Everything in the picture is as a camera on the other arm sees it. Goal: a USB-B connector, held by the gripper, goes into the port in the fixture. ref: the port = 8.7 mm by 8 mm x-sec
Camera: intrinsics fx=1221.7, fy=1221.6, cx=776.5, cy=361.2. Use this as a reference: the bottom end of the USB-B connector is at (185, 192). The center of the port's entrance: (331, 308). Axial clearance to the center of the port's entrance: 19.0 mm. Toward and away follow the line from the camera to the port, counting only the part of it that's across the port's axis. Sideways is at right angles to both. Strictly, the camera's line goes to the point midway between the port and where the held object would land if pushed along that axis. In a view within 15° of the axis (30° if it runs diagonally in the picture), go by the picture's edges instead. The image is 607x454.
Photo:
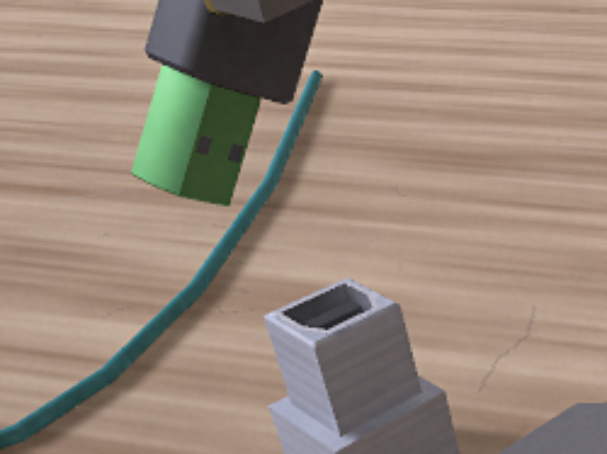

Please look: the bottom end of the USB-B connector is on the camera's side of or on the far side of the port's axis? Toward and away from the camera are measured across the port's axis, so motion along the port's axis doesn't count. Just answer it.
Camera's side
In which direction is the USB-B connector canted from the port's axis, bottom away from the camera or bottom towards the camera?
Towards
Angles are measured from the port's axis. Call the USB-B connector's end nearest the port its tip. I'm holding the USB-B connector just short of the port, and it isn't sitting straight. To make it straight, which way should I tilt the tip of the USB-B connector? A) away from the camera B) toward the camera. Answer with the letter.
A
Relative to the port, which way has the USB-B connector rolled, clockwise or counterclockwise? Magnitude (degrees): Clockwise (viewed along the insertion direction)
2° counterclockwise
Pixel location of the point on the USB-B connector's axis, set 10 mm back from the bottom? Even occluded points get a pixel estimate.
(212, 100)
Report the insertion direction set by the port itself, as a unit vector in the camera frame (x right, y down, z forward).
[0.04, 0.83, 0.55]
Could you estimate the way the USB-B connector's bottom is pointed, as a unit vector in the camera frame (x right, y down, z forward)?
[-0.34, 0.93, 0.12]
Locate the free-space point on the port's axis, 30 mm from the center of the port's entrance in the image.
(261, 61)
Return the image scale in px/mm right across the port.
9.0
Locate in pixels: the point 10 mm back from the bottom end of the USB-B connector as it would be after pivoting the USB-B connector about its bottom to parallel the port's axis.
(154, 101)
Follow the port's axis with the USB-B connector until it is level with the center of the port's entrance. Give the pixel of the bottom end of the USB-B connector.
(237, 346)
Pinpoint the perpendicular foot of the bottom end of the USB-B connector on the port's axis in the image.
(289, 158)
